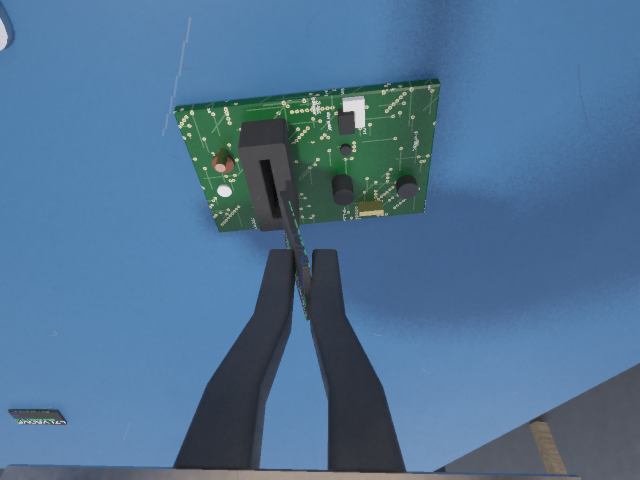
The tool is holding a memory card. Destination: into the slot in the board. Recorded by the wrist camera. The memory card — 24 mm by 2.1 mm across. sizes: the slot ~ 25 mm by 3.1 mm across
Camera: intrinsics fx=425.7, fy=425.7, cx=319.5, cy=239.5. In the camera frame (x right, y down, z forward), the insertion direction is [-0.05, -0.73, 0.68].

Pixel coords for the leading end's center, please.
[285, 219]

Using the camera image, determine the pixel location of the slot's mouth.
[271, 191]

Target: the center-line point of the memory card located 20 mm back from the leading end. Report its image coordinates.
[298, 263]

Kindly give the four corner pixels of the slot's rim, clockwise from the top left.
[259, 161], [269, 160], [282, 218], [273, 219]

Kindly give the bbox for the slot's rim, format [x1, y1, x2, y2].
[259, 160, 282, 219]

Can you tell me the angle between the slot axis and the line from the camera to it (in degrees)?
41 degrees

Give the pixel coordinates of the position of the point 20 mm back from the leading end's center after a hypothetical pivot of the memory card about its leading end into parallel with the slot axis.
[285, 266]

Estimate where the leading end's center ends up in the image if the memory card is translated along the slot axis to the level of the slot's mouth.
[285, 205]

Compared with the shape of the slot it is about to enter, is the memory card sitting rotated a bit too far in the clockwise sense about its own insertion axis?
Yes

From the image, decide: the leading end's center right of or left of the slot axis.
Right

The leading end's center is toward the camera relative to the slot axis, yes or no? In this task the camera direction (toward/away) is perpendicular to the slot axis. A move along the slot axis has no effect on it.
No

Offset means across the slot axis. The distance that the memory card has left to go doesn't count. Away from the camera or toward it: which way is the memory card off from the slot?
away

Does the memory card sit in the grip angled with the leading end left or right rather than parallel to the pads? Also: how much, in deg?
Left, 16 degrees

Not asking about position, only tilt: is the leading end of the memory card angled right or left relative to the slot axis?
Left

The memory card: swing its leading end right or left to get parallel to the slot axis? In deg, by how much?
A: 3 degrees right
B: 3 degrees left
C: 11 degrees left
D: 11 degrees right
D

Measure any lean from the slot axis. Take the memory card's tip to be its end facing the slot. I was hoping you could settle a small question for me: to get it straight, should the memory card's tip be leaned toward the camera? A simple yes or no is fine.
Yes
